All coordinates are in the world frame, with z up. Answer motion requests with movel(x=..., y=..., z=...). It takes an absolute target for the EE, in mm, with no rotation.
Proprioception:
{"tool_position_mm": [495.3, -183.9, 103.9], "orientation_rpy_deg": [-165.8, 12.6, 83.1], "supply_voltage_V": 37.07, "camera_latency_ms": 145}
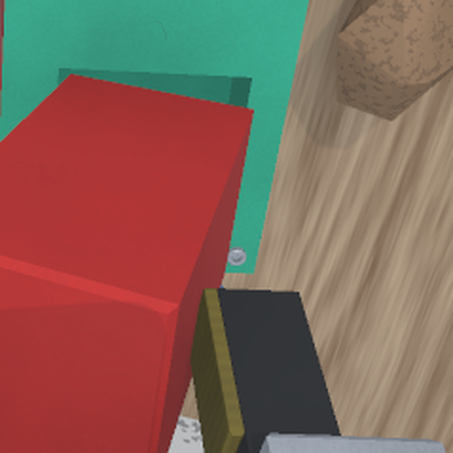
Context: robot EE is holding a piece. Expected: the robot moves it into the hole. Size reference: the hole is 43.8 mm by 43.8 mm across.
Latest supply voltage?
37.07 V
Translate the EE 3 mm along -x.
movel(x=492.3, y=-183.9, z=103.9)
